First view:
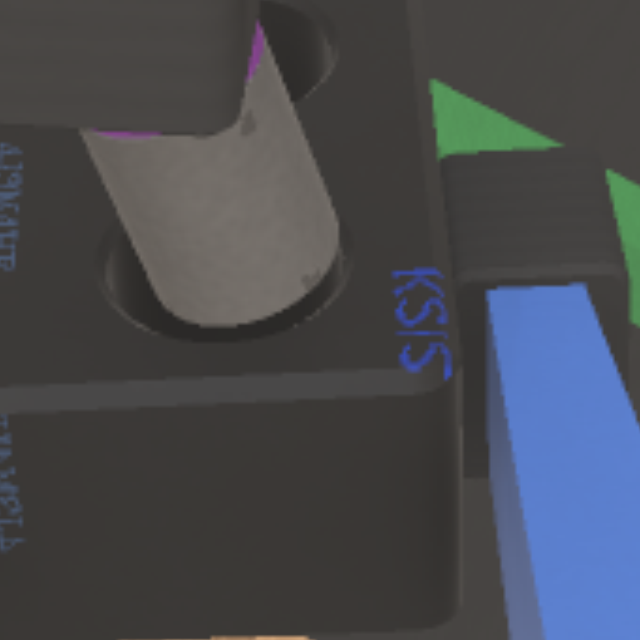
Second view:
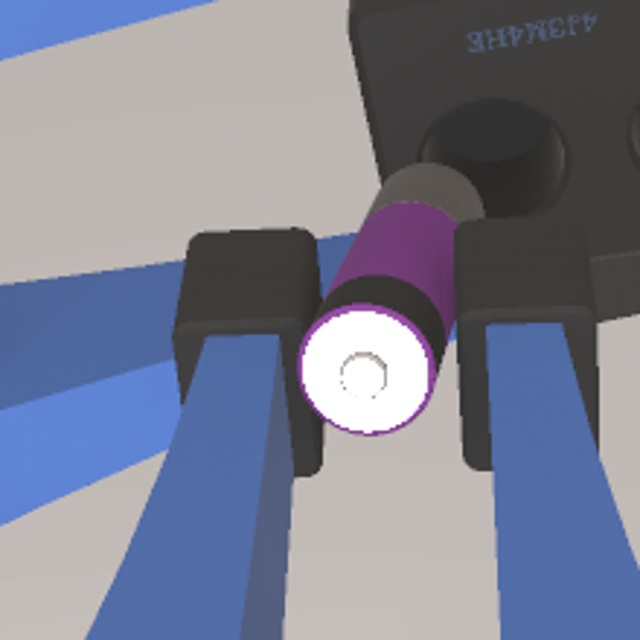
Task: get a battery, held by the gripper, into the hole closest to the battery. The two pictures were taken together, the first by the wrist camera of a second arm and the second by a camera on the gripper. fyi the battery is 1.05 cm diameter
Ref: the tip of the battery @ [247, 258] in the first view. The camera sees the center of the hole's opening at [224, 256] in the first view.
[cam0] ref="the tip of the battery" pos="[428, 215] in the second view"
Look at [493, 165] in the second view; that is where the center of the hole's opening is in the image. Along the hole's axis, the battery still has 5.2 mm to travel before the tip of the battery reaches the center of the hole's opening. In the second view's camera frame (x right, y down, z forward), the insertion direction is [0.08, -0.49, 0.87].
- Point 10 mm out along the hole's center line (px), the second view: [496, 215]
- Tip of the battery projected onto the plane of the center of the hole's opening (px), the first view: [252, 331]
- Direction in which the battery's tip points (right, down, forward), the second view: [0.20, -0.28, 0.94]
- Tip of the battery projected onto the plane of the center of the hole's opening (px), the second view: [428, 189]
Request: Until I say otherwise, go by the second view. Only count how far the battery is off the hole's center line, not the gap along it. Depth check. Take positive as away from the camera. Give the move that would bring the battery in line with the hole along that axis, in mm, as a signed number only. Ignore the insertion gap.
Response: -2.4
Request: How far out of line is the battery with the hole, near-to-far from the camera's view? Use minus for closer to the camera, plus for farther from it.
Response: +2.4 mm
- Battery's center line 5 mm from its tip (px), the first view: [219, 193]
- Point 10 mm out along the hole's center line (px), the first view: [213, 116]
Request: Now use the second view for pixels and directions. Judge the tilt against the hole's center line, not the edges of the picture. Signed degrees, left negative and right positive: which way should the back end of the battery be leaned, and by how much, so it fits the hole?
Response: +6°
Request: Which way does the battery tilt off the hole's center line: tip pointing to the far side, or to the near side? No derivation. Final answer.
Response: Far side
